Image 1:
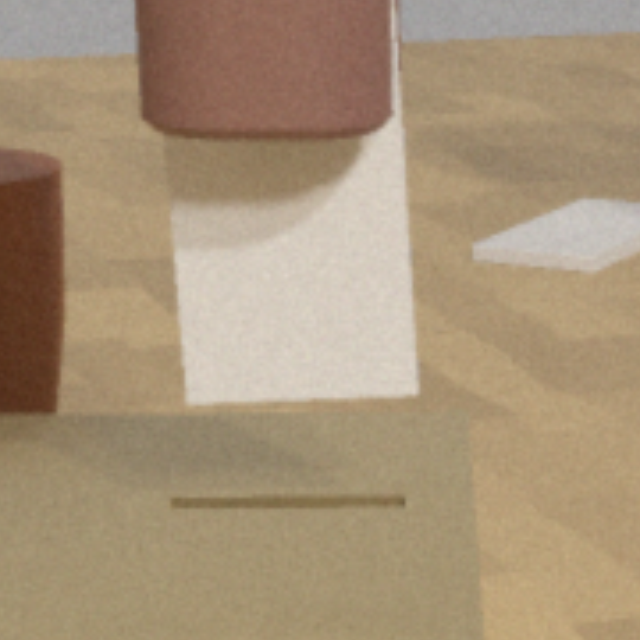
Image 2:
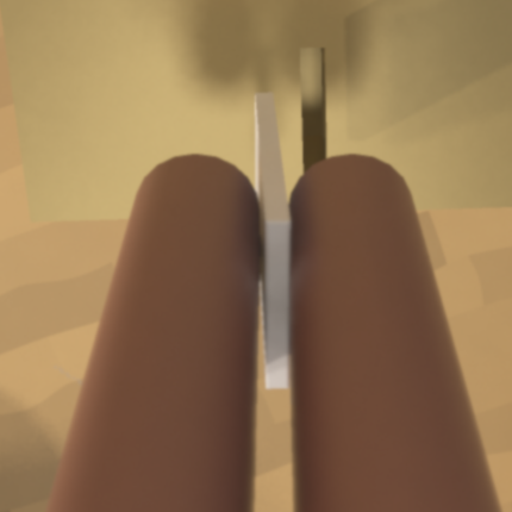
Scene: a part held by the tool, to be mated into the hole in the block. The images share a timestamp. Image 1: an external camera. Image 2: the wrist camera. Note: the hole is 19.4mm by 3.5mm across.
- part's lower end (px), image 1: [303, 398]
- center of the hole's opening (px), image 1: [287, 502]
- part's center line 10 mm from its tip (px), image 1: [294, 273]
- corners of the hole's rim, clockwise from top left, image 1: [171, 497], [405, 495], [405, 506], [168, 509]
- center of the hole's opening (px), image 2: [313, 114]
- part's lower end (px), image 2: [264, 158]
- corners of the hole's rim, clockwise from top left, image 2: [299, 48], [325, 47], [327, 176], [303, 177]
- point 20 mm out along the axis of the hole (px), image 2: [319, 173]
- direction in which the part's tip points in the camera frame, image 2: [-0.04, -0.36, 0.93]
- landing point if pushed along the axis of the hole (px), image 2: [264, 128]
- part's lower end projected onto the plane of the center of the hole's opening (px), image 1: [308, 525]

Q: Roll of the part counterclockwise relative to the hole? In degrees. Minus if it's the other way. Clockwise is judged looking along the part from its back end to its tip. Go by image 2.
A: -2

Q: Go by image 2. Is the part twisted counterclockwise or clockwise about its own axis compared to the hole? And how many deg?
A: clockwise, 2 deg

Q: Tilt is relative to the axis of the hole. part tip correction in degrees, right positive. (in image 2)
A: 2

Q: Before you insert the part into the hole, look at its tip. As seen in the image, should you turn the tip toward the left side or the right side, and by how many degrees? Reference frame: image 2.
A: The right side, 2 degrees

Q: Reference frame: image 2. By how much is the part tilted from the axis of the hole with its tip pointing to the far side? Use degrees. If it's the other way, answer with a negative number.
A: 2

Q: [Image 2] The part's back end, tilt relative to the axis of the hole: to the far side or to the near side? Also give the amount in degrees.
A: near side, 2 deg

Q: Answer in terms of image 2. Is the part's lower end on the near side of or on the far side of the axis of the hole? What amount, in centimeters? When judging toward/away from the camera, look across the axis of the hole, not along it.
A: far side, 0.19 cm

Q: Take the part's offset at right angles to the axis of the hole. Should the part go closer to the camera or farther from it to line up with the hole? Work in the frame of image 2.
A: Closer

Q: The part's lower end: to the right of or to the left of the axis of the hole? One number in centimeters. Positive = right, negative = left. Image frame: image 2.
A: -0.70

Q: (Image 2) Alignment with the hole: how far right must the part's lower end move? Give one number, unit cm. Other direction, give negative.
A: 0.70

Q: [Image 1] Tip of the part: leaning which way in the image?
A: Right

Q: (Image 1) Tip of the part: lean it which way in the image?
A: Left
